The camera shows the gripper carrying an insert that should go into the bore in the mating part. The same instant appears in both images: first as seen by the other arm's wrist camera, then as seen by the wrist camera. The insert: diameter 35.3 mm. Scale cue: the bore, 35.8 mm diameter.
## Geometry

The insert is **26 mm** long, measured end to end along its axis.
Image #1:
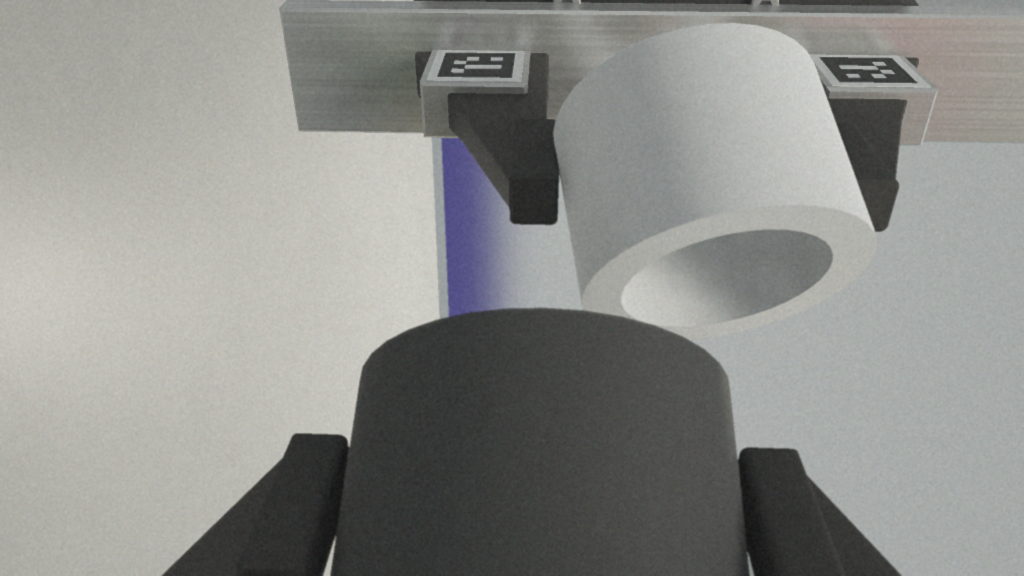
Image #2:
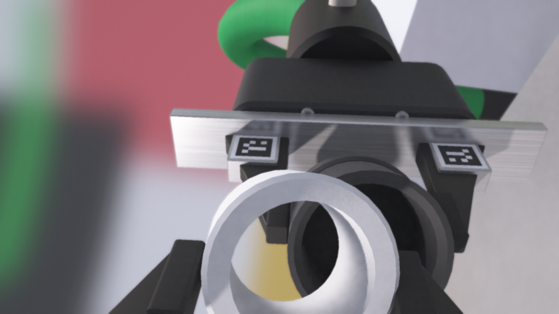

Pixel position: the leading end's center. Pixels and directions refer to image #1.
(725, 283)
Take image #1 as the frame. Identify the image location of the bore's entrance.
(542, 398)
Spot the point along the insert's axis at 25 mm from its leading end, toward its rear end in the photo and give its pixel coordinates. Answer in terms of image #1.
(682, 118)
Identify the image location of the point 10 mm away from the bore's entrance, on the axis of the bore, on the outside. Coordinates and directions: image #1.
(544, 324)
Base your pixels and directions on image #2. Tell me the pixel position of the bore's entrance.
(370, 252)
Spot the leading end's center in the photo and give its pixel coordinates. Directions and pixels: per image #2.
(285, 246)
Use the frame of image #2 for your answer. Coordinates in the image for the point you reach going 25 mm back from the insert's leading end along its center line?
(302, 272)
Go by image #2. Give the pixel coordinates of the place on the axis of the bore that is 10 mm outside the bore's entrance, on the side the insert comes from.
(376, 264)
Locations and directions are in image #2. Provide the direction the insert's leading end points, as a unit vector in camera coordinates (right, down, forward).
[-0.11, 0.01, 0.99]
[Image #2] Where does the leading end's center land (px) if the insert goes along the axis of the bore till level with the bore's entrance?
(286, 231)
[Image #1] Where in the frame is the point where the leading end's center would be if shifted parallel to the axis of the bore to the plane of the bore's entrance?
(736, 388)
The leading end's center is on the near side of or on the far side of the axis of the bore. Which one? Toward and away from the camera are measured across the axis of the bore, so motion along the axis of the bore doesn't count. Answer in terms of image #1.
Near side
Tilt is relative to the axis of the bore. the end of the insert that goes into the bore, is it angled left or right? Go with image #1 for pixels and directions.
right
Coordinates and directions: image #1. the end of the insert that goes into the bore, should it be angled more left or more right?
left
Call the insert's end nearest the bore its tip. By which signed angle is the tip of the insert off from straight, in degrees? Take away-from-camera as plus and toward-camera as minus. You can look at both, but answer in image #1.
+6°
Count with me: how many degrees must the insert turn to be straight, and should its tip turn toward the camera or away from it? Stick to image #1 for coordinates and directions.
6 degrees, toward the camera.
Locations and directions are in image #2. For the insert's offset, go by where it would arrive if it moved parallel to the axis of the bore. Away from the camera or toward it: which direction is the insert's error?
Toward the camera.
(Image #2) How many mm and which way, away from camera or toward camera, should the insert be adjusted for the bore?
10 mm away from the camera.
